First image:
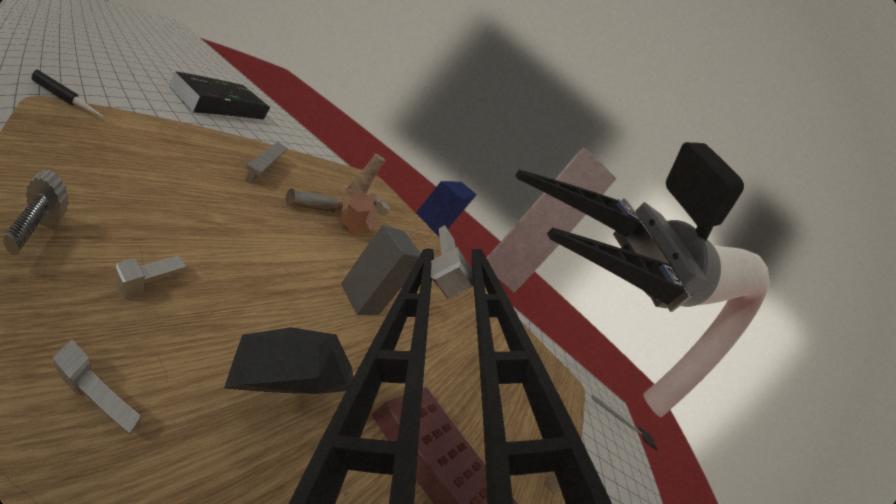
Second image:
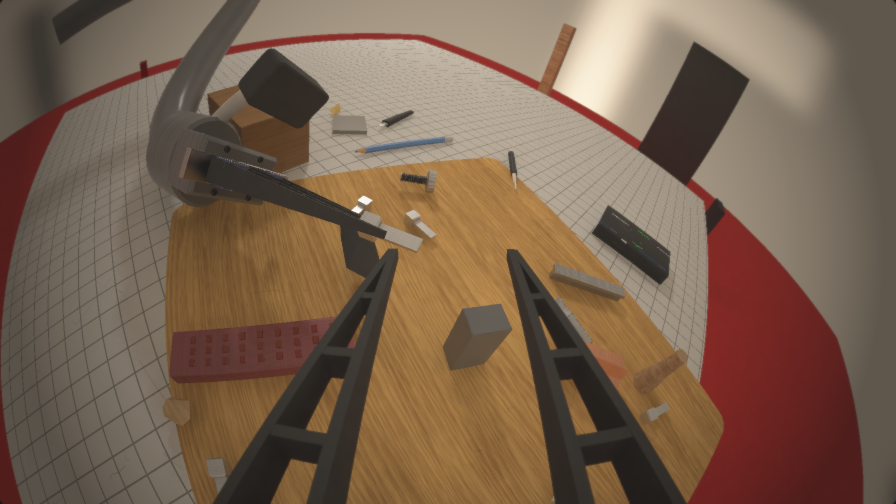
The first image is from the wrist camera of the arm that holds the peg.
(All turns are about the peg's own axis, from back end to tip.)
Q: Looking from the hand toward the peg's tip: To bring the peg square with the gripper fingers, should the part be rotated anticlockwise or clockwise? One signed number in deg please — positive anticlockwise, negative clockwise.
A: -30
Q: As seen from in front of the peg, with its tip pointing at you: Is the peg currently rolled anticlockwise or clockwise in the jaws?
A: clockwise
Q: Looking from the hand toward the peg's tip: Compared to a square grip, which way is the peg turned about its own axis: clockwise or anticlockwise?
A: anticlockwise
